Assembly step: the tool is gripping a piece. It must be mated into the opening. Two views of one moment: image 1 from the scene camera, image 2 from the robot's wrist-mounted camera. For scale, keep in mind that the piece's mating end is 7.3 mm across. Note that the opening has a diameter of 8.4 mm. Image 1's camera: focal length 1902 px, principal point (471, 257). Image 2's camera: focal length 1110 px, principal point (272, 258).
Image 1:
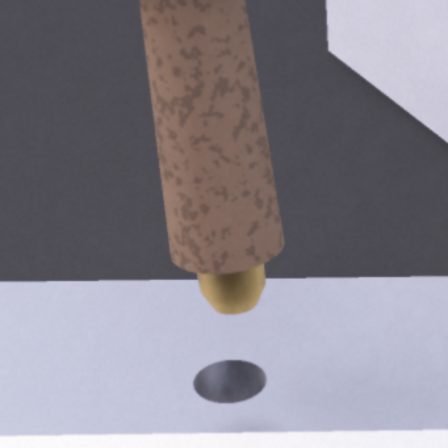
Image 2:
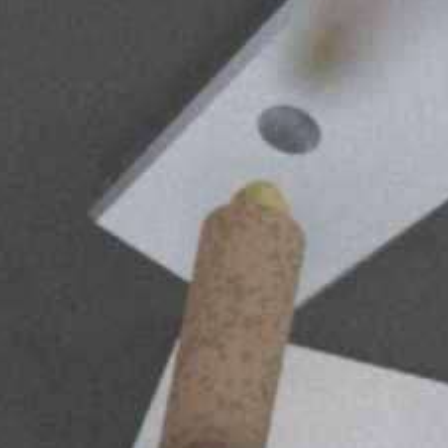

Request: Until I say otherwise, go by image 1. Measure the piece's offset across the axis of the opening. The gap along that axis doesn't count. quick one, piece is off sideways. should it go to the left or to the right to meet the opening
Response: to the left

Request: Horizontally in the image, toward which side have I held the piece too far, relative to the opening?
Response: The right.

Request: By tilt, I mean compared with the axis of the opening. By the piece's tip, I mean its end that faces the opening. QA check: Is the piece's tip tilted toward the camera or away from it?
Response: The tip is tilted 7° toward the camera.

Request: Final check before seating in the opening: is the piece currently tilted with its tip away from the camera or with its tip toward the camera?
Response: It is tilted with its tip 7° toward the camera.

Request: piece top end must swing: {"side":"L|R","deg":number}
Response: {"side":"R","deg":3}

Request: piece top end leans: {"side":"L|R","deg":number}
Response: {"side":"L","deg":3}
